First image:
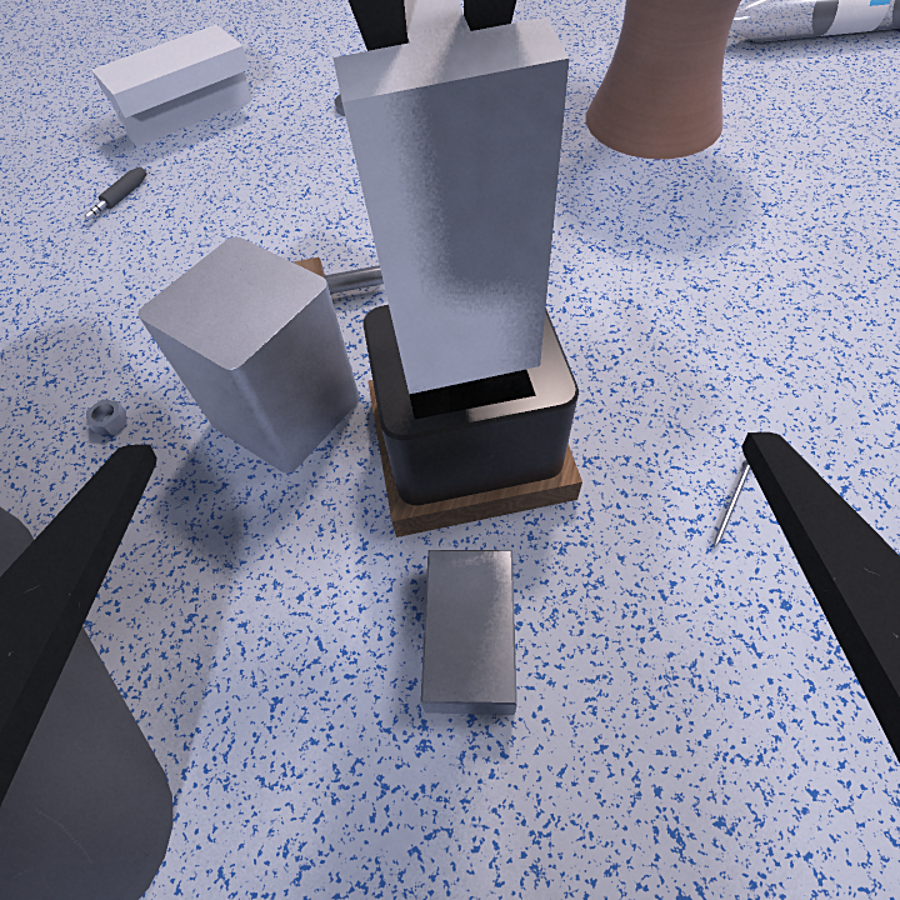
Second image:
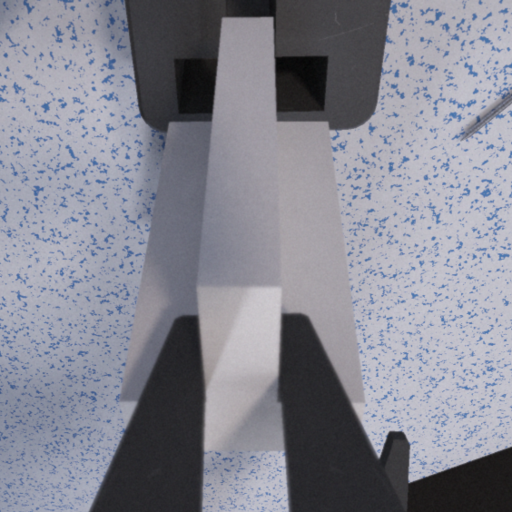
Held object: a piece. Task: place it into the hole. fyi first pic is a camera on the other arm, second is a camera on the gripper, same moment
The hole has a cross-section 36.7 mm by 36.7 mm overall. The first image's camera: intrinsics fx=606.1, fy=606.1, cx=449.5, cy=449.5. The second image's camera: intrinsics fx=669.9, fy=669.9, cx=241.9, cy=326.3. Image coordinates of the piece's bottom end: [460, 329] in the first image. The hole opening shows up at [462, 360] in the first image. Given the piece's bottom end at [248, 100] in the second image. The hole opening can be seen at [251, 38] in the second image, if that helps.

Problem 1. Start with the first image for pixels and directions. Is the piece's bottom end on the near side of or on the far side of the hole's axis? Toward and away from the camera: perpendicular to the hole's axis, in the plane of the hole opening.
near side
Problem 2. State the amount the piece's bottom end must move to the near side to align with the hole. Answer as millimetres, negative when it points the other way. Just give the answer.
-5.7
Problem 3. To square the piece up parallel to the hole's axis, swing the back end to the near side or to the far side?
far side
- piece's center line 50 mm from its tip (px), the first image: [447, 169]
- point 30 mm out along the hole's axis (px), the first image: [459, 287]
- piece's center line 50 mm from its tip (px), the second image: [244, 250]
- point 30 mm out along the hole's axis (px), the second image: [254, 96]
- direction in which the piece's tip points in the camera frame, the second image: [0.02, -0.73, 0.68]
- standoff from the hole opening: 20.0 mm
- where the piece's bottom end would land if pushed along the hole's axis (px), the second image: [246, 62]
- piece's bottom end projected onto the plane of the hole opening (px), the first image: [462, 375]
